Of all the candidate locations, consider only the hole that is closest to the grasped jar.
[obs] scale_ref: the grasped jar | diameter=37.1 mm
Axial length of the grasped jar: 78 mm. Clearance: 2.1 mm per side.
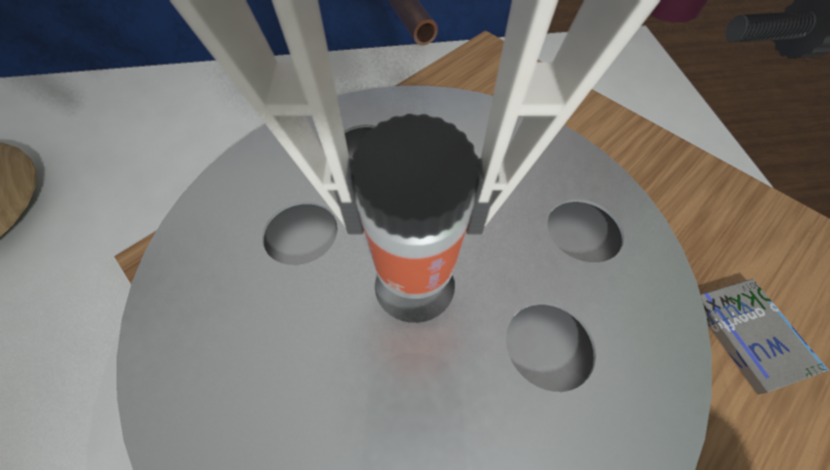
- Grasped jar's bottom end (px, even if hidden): [414, 260]
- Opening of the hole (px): [414, 283]
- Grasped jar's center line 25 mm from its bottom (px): [414, 239]
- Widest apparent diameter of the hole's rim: 81 px
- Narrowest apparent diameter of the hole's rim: 74 px
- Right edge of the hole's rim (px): [455, 283]
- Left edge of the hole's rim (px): [374, 283]
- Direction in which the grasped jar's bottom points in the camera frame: [0.00, 0.41, 0.91]
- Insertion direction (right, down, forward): [0.00, 0.52, 0.86]
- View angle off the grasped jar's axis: 20.0 deg
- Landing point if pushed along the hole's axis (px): [414, 279]
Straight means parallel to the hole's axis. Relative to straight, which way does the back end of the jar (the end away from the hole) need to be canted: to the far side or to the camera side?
Far side
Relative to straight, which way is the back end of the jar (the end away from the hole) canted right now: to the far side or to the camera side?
Camera side
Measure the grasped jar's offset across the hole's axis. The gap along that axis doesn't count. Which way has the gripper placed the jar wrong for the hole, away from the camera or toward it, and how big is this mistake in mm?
Away from the camera, 2.0 mm.
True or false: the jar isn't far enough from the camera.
False
